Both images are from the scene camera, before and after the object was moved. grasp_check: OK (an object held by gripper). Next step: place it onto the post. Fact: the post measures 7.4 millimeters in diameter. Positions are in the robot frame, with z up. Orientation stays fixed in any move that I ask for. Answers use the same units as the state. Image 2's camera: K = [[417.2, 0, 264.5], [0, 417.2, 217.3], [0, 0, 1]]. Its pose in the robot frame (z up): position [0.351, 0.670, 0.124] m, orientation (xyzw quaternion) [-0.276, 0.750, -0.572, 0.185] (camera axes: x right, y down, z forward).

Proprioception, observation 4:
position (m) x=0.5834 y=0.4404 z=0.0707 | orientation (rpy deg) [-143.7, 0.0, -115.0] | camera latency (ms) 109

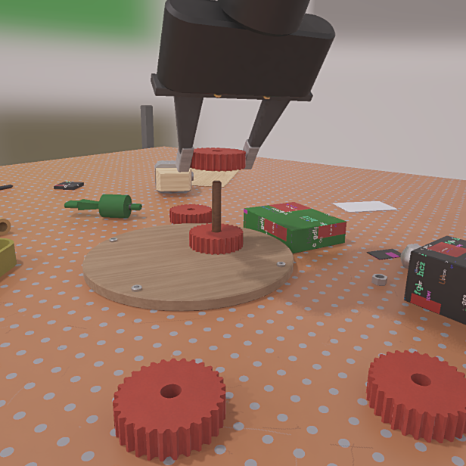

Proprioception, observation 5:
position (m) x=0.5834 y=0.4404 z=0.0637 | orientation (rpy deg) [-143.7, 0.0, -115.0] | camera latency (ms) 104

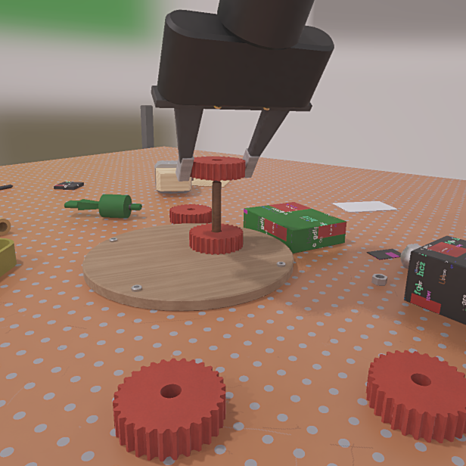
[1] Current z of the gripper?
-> 0.0637

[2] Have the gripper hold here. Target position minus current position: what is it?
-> x=0.0000 y=0.0000 z=0.0000

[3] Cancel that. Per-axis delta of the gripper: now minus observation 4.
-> x=0.0000 y=0.0000 z=-0.0070
